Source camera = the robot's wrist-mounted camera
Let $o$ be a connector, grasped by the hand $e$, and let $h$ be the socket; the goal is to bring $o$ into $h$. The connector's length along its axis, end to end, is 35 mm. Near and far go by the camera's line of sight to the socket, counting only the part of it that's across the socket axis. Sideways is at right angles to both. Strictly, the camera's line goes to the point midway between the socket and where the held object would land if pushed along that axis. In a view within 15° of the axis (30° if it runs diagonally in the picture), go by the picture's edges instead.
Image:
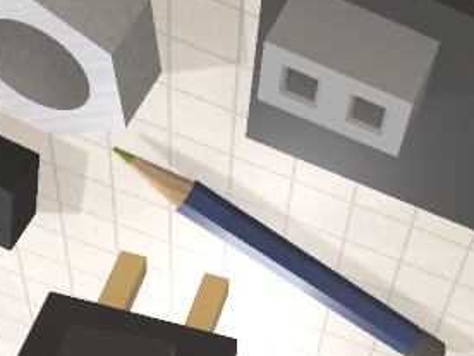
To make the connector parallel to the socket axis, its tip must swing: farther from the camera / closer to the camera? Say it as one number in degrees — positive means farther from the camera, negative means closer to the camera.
-5
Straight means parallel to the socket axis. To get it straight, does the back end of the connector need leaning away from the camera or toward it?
Away from the camera
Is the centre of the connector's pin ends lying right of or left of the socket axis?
Left
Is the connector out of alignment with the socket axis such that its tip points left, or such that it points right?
Left
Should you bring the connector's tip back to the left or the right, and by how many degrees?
The right, 5°
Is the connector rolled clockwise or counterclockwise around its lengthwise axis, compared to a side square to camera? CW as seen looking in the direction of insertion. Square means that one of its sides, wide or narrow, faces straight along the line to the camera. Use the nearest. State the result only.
Counterclockwise
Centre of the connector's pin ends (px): [175, 272]
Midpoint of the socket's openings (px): [333, 101]
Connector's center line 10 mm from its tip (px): [153, 324]
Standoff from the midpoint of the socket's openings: 43.1 mm
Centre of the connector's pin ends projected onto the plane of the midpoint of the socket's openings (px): [280, 80]
